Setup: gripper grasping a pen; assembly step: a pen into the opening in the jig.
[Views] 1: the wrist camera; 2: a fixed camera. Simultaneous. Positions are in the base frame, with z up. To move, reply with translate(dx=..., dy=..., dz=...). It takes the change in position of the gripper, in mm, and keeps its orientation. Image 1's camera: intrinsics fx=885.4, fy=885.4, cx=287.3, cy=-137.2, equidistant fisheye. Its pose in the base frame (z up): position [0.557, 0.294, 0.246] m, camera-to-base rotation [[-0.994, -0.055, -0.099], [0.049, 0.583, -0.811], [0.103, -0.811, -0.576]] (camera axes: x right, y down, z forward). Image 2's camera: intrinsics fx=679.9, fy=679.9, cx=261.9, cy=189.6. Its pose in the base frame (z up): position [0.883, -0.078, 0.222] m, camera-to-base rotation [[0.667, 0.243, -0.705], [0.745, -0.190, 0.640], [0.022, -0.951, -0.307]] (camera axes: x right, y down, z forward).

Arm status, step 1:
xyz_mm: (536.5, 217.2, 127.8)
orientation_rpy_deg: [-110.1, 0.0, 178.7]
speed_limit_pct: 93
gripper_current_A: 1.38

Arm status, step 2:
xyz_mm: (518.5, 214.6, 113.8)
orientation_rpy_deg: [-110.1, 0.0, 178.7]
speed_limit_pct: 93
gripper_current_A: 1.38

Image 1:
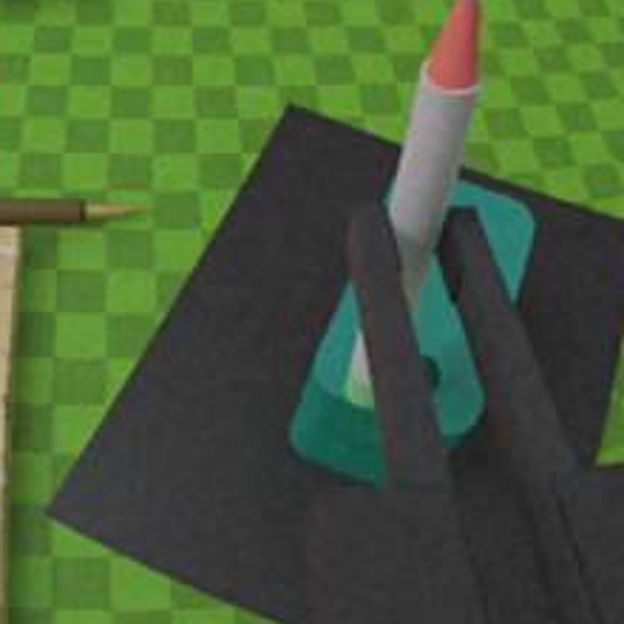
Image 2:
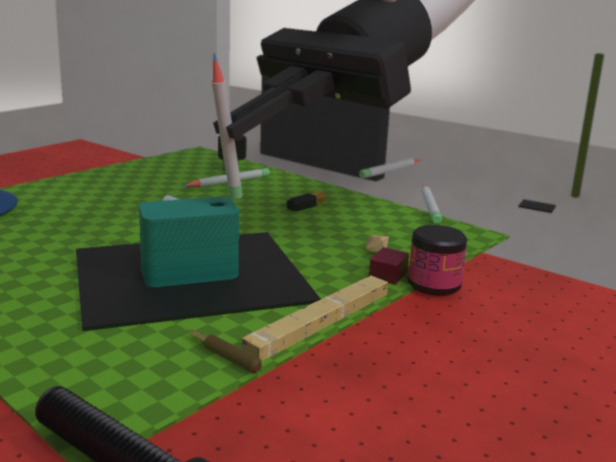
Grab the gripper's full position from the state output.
(518.5, 214.6, 113.8)

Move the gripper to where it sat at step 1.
translate(dx=18.0, dy=2.6, dz=14.0)
